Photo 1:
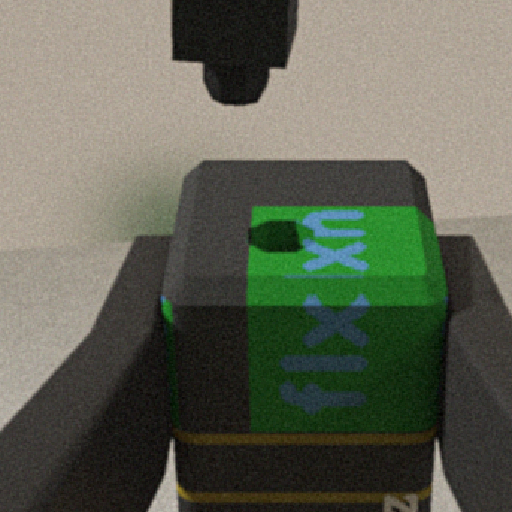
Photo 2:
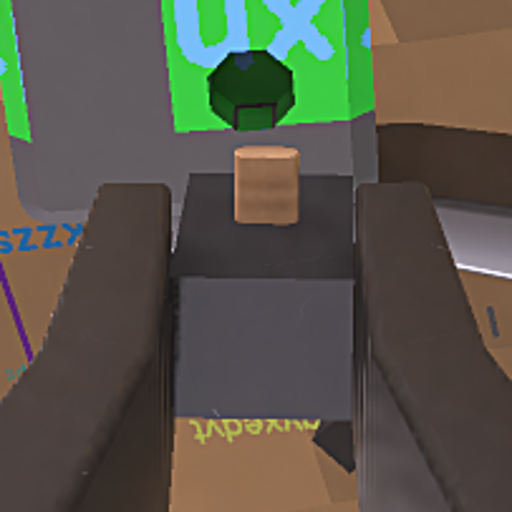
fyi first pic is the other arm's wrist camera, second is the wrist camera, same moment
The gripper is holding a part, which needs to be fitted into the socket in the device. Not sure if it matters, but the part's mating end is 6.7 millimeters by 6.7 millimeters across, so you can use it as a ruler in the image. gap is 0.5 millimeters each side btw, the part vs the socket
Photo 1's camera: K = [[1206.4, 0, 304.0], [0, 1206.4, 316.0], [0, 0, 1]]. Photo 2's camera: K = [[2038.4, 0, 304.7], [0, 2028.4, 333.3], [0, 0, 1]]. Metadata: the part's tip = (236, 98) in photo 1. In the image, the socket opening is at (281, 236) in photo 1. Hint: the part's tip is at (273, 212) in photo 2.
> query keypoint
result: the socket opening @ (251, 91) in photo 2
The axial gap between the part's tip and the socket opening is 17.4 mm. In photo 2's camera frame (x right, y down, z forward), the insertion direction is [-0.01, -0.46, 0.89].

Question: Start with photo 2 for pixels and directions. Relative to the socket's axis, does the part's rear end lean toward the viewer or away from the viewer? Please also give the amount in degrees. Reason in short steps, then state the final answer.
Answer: If it were straight, the part would be seen about 24° from end-on
It's seen about 22° from end-on
Its rear end leans 24 - 22 = 2° toward the viewer, so its tip points away from the viewer
So: 2 degrees toward

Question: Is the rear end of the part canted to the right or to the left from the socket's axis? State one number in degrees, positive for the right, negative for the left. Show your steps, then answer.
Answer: Tip at (273, 212)
20 mm back along its center line: (264, 309)
If it were straight, that would be at (271, 320)
The difference has a component of 7.3 px to the left
At about 13.34 px/mm, that's 7.3 / 13.34 = 0.5 mm
Its rear end leans asin(0.5 / 20) = 1° that way, so its tip points to the right
So: -1

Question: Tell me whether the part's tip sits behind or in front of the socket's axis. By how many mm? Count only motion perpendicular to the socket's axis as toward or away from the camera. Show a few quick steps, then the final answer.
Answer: Photo 2: tip at (273, 212), socket at (251, 91)
Photo 1: tip at (236, 98), socket at (281, 236)
Let g be the gap along the axis, d the offset away from photo 2's camera, and s the offset to the right in photo 2
s ≈ 2.3 mm
In photo 2 it looks 10.1 mm out along the axis: 0.35 g + 0.94 d - 0.02 s = 10.1
In photo 1 it looks 14.4 mm out along the axis: 0.88 g + 0.06 d - 0.47 s = 14.4
Solving: g = 17.3 mm, d = 4.4 mm
So: 4.4 mm behind

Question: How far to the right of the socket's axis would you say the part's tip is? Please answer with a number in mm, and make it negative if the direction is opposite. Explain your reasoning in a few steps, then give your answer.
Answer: Tip at (273, 212), socket at (251, 91)
Gap along the axis ≈ 17.4 mm
Pushed straight in, it lands at (275, 135)
Its miss has a component of 25.4 px to the right
Scale that way ≈ 11.01 px/mm
Offset = 25.4 / 11.01 = 2.3 mm
So: 2.3
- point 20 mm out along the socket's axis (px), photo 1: (279, 67)
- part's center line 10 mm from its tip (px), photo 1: (237, 3)
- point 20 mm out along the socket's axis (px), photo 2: (247, 177)
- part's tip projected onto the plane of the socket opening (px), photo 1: (240, 243)

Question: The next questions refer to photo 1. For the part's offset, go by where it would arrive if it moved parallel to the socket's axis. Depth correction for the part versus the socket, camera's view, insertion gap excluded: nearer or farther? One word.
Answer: farther

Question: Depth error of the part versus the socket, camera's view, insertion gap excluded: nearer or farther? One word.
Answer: nearer
